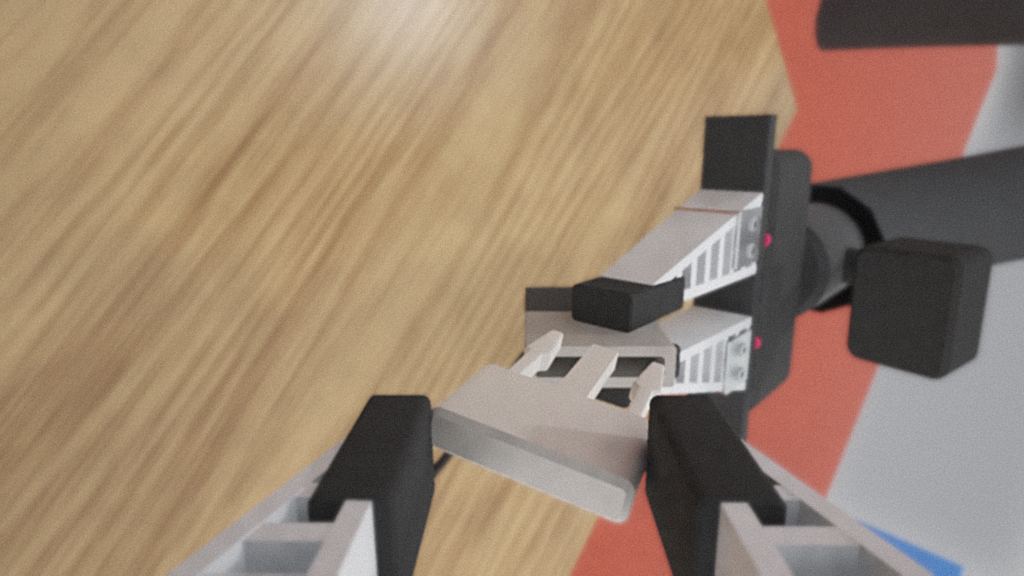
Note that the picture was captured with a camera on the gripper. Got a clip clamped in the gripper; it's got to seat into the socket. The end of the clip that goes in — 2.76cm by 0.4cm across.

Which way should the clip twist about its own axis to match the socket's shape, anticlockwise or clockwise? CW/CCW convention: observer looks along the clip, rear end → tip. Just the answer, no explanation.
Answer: Anticlockwise
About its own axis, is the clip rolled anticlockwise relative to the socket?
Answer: No
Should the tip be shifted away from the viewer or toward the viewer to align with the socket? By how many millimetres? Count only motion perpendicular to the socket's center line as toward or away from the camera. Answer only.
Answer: Away, 4.1 mm
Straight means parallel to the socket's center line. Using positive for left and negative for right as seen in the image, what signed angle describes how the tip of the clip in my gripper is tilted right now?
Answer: -20.3°
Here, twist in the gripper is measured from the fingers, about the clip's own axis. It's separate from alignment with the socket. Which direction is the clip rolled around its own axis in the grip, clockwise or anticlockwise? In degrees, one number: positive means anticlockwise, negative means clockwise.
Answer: -11.1
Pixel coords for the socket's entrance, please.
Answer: [599, 367]
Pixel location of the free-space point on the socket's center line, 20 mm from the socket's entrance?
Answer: [612, 406]
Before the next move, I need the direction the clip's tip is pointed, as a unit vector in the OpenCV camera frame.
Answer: [0.39, -0.23, 0.89]
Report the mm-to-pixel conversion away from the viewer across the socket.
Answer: 4.3
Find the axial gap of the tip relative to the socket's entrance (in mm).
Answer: 4.7 mm
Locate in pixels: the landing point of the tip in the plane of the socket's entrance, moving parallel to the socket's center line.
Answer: [601, 347]
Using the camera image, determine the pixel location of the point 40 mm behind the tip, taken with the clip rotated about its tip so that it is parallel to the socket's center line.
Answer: [638, 452]
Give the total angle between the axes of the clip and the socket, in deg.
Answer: 21.5 degrees
